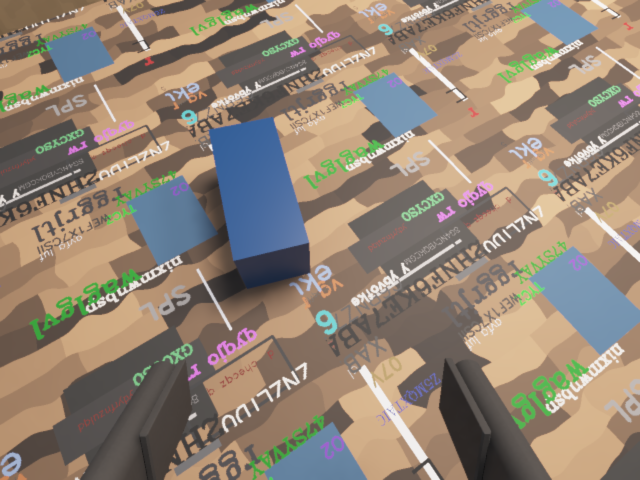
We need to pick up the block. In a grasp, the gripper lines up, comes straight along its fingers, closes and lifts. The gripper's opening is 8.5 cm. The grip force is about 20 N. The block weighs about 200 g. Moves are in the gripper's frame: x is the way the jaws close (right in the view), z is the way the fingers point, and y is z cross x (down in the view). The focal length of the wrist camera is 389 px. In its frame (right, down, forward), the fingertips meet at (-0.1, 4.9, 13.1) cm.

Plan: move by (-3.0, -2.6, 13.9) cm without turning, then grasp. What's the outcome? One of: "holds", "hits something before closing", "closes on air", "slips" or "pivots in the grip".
holds

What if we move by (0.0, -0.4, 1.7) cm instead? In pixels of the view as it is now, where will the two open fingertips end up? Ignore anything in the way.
(202, 345) and (428, 343)

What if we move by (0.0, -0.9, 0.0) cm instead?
(186, 363) and (443, 361)

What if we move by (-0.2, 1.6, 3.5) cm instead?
(213, 359) and (408, 358)

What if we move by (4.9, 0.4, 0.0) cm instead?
(334, 394) and (581, 392)

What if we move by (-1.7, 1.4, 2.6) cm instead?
(170, 368) and (376, 367)

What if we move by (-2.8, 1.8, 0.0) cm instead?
(115, 428) and (357, 426)
